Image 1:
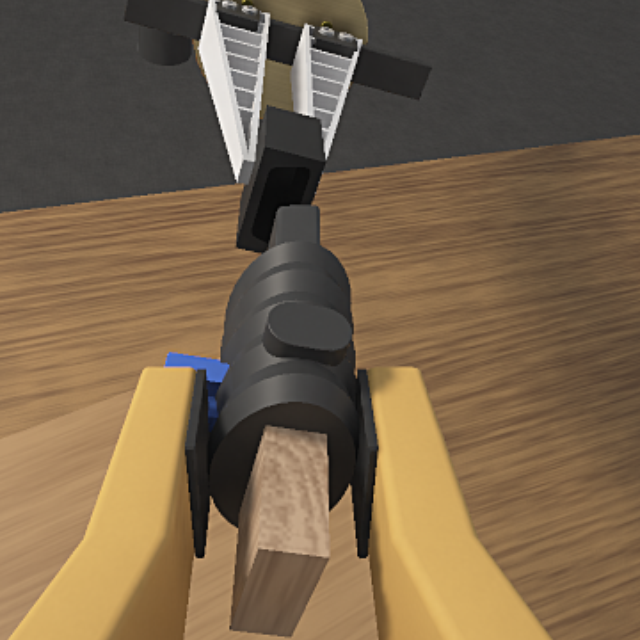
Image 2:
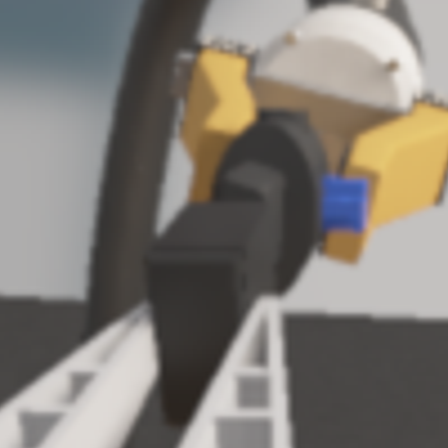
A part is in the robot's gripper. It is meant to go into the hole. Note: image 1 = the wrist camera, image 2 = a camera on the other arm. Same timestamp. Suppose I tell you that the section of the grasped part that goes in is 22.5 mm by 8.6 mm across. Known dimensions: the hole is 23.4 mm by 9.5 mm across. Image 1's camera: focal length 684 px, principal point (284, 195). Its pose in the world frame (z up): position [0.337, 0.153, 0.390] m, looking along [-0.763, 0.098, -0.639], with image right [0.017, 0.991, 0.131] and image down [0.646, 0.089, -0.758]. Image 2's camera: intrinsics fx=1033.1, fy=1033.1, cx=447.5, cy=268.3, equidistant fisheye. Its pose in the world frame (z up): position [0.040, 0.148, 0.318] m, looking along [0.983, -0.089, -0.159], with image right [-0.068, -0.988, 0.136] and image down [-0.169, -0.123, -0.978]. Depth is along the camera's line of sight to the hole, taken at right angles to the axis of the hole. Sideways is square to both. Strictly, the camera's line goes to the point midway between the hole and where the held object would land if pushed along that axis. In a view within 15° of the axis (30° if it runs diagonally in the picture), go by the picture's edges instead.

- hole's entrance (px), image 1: (279, 206)
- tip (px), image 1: (289, 241)
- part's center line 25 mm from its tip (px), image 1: (286, 327)
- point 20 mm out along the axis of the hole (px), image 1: (278, 253)
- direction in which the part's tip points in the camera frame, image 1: [0.03, -0.59, 0.81]
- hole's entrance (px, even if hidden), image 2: (233, 281)
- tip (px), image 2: (240, 237)
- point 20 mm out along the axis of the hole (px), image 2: (253, 243)
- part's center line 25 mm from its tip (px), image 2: (263, 213)
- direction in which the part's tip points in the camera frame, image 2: [0.00, 0.23, -0.97]
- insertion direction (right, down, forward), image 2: [0.00, 0.35, -0.94]
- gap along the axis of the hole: 17.6 mm
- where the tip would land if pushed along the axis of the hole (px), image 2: (221, 270)
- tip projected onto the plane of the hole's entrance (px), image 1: (288, 201)
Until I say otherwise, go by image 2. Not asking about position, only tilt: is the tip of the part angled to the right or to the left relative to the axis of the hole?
left
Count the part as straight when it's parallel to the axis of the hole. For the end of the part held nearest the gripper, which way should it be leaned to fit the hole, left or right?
left
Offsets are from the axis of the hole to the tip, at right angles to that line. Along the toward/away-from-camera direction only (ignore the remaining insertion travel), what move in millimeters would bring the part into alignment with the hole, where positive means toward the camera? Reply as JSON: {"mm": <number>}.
{"mm": -0.8}
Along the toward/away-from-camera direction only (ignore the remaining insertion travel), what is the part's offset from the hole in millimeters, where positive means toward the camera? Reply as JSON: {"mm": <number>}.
{"mm": 0.8}
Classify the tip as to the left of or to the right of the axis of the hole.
left
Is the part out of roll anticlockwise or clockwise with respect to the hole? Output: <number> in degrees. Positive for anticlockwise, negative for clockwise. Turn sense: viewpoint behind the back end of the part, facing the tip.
4
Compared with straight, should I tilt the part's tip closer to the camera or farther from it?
Farther from the camera.
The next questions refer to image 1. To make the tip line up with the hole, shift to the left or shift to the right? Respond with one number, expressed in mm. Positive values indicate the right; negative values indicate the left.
-2.4
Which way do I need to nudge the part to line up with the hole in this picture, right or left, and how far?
Left, 2.4 mm
